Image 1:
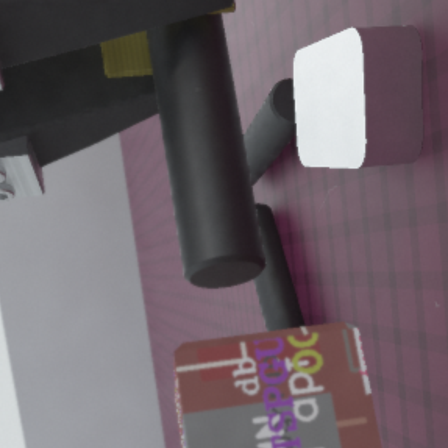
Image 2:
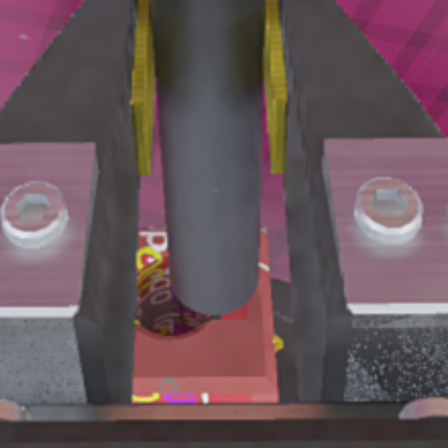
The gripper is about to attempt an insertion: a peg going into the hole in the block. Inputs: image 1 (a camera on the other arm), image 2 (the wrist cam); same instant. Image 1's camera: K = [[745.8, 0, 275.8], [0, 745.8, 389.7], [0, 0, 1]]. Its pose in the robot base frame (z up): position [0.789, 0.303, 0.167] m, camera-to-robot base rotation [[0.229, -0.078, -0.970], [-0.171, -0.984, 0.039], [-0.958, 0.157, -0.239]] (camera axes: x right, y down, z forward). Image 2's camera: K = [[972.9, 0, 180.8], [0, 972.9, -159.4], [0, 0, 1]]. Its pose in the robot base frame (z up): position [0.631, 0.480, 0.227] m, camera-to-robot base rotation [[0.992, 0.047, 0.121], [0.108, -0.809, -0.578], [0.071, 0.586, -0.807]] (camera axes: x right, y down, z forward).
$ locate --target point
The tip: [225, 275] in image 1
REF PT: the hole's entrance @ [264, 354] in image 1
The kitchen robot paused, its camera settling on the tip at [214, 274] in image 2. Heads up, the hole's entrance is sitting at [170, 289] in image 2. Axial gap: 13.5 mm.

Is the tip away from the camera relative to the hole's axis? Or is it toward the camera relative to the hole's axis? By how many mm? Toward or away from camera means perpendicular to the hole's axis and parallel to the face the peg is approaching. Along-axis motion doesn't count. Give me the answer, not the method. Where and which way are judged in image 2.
toward, 6.0 mm
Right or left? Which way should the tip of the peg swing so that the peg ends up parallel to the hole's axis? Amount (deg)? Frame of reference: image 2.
0 degrees
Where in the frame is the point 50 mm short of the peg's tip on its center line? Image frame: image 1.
[185, 29]
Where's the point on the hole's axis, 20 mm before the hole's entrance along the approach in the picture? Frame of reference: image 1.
[247, 254]
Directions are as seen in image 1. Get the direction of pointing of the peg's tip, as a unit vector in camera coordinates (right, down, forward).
[0.17, 0.97, -0.18]
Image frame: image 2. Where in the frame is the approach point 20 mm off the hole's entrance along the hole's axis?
[165, 221]
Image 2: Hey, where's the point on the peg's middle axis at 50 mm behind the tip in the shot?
[209, 61]
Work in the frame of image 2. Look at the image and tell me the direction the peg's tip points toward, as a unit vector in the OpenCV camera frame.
[0.03, 0.83, 0.56]
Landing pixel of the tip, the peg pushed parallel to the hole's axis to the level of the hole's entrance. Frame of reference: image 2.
[215, 319]
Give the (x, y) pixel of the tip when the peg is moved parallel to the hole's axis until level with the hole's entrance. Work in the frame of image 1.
[237, 347]
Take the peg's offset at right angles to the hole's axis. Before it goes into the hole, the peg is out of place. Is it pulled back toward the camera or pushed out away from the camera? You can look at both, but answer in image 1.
Pulled back
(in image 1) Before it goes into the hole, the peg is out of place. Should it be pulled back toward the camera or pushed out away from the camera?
Pushed out
